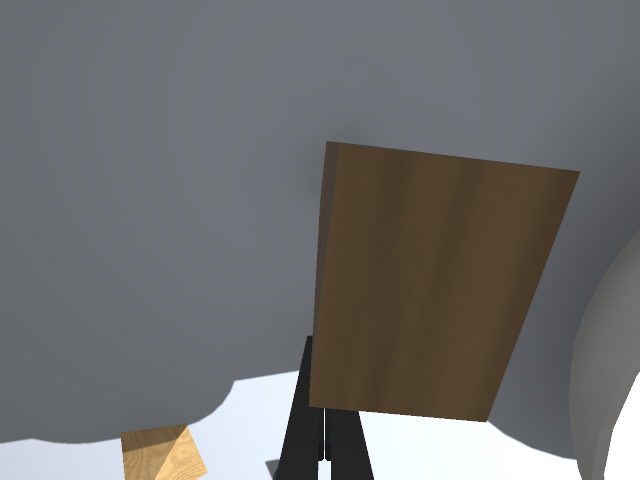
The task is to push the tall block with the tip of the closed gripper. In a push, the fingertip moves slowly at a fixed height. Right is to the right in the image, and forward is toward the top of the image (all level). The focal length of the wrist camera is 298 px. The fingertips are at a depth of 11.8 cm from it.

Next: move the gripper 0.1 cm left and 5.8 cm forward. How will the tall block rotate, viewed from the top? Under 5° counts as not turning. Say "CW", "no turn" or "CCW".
CW
